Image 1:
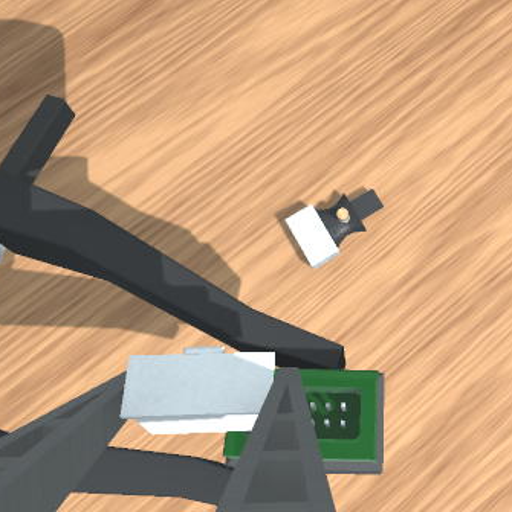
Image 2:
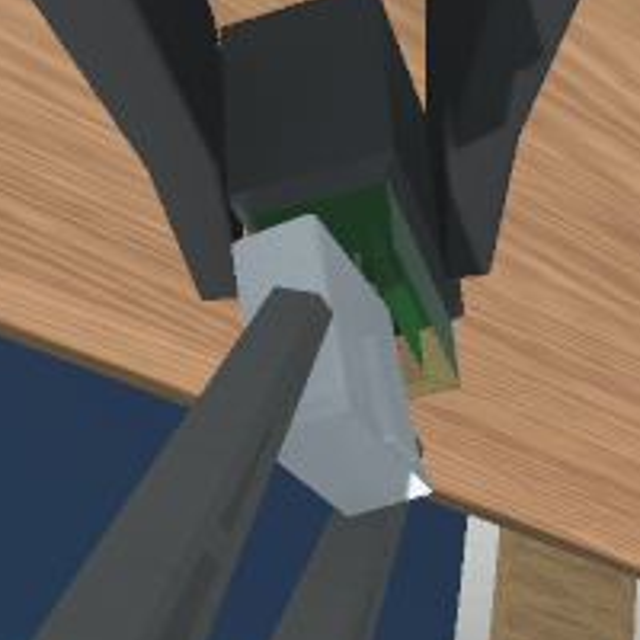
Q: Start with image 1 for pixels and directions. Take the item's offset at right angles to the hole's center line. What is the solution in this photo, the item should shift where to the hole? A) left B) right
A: B
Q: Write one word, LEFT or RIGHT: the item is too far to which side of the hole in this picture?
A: LEFT
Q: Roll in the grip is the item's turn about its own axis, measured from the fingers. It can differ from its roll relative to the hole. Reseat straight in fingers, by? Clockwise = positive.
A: +1.8°
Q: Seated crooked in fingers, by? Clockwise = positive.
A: -1.8°
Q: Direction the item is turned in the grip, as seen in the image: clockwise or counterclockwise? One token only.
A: counterclockwise
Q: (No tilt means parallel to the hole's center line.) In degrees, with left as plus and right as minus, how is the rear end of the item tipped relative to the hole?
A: -6.7°
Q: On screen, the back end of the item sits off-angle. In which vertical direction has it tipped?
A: Up
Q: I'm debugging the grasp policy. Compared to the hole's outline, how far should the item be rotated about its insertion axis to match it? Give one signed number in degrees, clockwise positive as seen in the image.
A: 4.2°
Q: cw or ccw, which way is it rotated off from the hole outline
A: ccw
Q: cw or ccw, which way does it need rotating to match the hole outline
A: cw
